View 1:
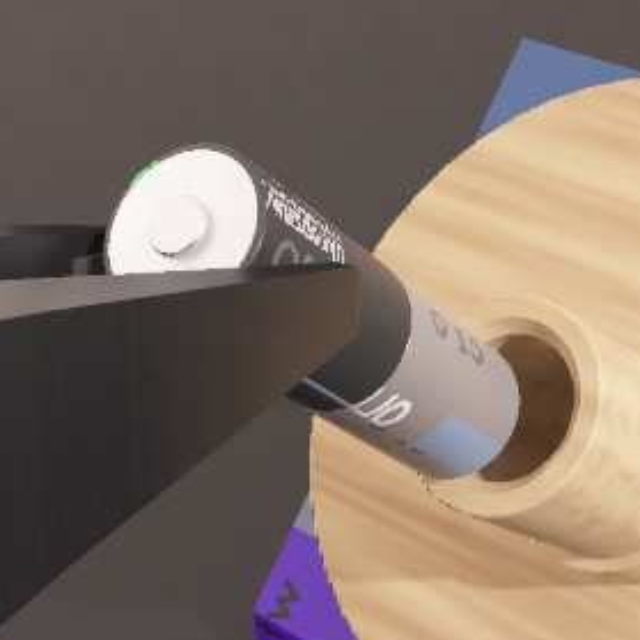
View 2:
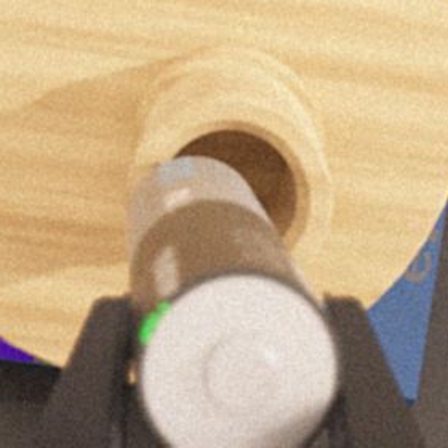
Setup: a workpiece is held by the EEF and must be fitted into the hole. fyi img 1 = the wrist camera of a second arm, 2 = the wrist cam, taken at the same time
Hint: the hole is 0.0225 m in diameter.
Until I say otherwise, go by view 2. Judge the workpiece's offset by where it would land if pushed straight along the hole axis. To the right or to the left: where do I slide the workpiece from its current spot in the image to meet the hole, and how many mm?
To the right, 6 mm

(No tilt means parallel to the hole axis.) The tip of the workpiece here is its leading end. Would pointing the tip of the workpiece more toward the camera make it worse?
No

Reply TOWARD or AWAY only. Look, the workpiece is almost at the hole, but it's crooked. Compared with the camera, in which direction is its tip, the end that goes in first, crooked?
AWAY

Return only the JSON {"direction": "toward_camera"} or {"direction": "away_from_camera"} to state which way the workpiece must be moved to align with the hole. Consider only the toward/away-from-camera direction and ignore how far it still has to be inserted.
{"direction": "toward_camera"}

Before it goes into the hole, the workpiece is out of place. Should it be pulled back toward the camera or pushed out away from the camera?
Pulled back

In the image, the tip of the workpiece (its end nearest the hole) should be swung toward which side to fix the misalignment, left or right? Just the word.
right

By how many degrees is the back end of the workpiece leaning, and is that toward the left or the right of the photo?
5.4°, toward the right.
